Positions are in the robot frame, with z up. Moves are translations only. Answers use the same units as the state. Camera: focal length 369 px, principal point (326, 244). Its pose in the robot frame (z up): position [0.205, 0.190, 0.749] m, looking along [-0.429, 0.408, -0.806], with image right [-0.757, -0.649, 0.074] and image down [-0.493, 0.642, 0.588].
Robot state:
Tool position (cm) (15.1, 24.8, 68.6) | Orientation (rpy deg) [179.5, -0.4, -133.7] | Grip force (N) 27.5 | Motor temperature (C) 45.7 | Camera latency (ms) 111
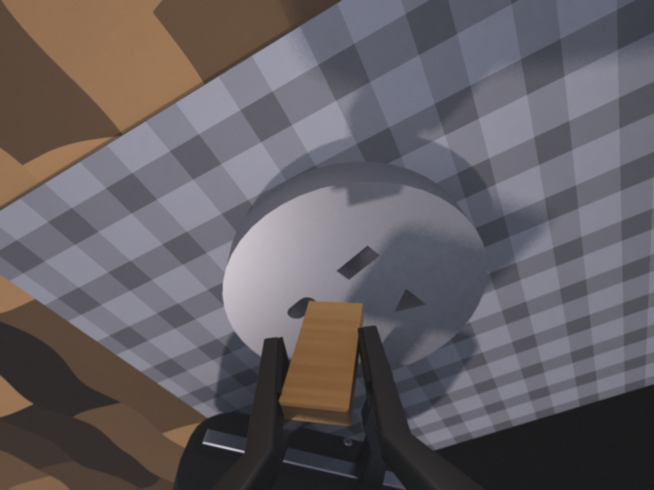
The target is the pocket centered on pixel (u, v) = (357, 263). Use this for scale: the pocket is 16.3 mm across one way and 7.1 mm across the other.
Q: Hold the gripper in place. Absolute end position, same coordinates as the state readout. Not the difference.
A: (15.1, 24.8, 68.6)
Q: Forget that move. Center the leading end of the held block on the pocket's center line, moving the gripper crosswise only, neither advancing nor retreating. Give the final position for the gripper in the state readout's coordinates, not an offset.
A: (13.6, 24.8, 68.6)
